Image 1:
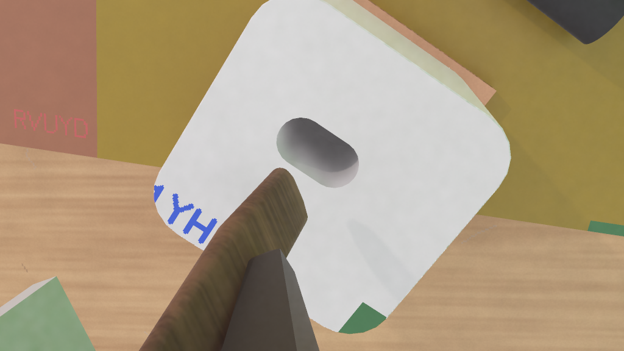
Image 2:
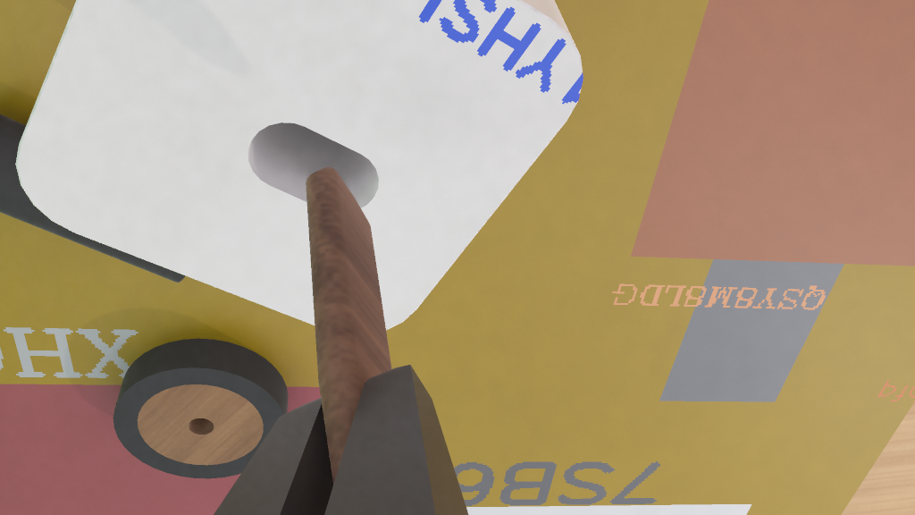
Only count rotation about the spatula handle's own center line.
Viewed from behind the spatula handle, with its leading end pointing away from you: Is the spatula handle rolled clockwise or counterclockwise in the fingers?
Clockwise
